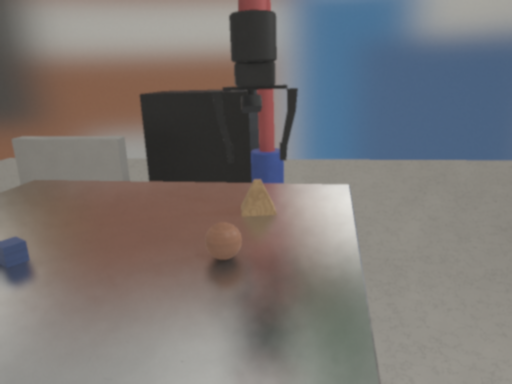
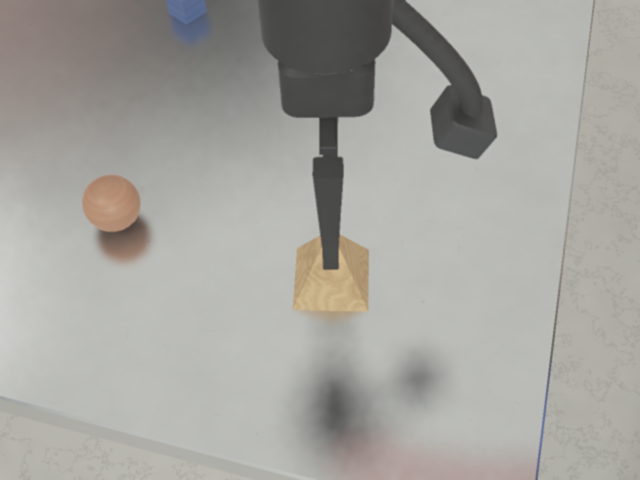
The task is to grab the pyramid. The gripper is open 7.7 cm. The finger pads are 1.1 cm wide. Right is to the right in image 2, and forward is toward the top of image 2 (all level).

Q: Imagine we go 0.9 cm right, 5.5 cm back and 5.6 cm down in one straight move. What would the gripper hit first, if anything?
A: The pyramid
